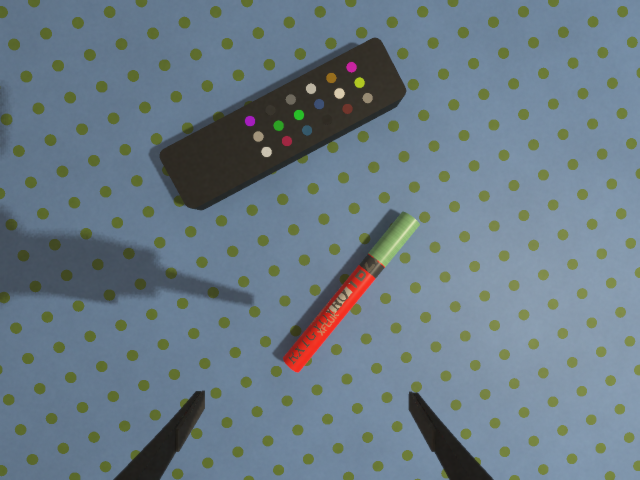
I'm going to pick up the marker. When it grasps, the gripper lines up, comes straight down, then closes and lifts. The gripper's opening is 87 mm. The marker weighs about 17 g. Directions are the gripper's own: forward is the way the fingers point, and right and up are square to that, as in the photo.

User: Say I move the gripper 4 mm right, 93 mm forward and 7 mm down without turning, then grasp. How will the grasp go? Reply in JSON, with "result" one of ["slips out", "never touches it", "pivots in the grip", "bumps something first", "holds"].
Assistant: {"result": "never touches it"}

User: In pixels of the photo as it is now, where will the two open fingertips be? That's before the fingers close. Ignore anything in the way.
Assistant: [253, 341] and [375, 342]

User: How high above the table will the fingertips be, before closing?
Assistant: 18 mm

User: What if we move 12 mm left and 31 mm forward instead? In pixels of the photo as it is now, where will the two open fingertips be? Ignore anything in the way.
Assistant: [200, 368] and [368, 370]

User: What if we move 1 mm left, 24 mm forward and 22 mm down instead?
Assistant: [217, 417] and [390, 418]

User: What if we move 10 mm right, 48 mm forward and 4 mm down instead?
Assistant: [250, 363] and [401, 364]

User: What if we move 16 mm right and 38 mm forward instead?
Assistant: [257, 363] and [416, 364]

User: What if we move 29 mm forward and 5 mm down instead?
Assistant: [223, 380] and [391, 382]

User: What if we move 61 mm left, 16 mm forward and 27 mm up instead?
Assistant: [85, 324] and [272, 326]
